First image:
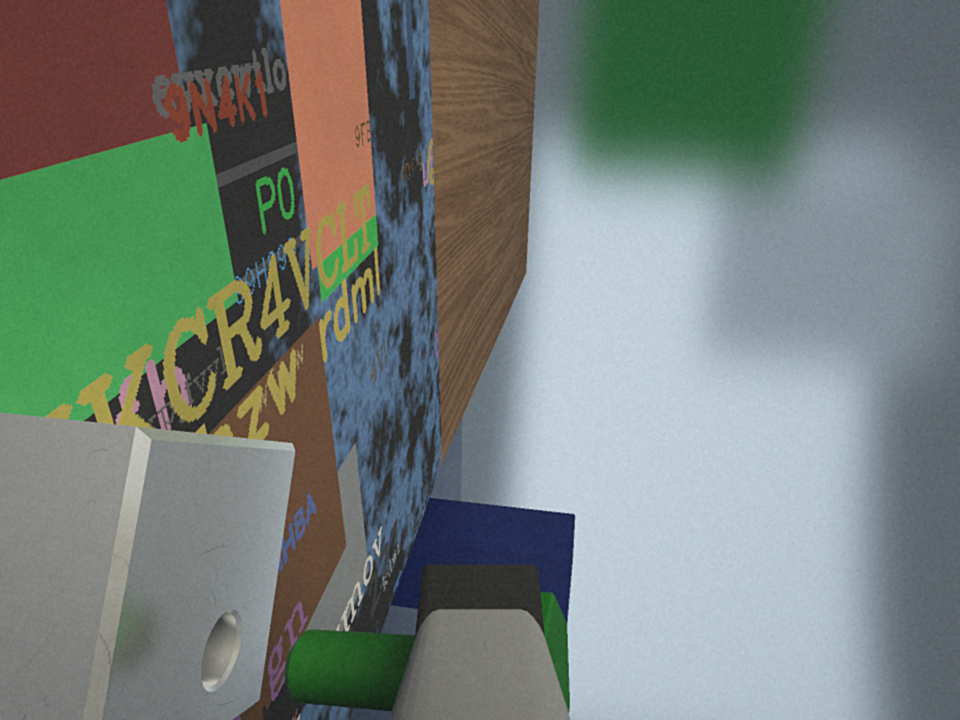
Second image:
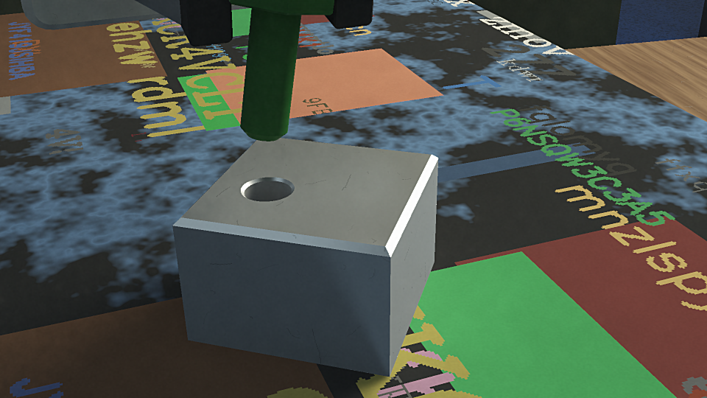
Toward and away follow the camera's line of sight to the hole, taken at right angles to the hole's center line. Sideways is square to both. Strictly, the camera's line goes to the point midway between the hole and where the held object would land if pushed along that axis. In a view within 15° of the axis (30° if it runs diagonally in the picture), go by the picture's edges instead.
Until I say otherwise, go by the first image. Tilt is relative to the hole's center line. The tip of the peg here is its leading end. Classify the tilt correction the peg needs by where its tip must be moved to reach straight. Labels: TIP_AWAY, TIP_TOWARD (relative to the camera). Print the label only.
TIP_TOWARD
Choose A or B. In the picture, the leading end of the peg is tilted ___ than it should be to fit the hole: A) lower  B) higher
A
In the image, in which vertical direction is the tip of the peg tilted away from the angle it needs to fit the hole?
Down
